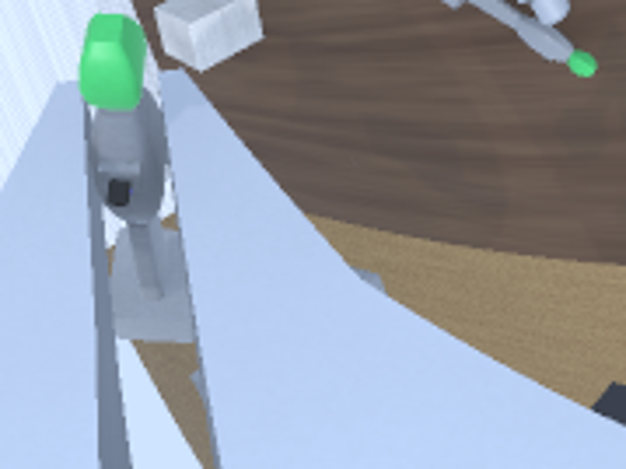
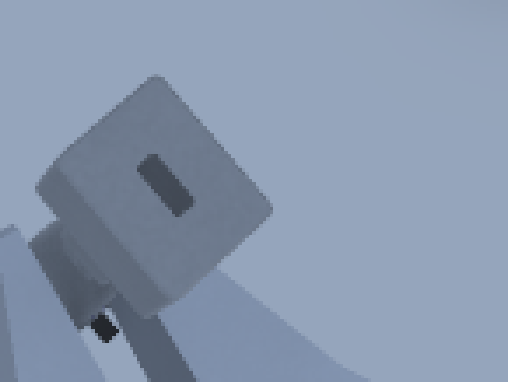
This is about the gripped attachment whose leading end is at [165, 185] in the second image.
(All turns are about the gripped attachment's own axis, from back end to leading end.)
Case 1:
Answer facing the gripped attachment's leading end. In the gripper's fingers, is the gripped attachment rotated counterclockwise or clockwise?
Counterclockwise
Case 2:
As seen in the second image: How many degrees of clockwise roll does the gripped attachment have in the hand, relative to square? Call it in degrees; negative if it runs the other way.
-11
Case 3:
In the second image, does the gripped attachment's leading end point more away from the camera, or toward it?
Toward
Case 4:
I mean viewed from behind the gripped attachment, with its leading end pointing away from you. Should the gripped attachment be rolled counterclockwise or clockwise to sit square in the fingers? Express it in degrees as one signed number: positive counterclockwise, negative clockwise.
11
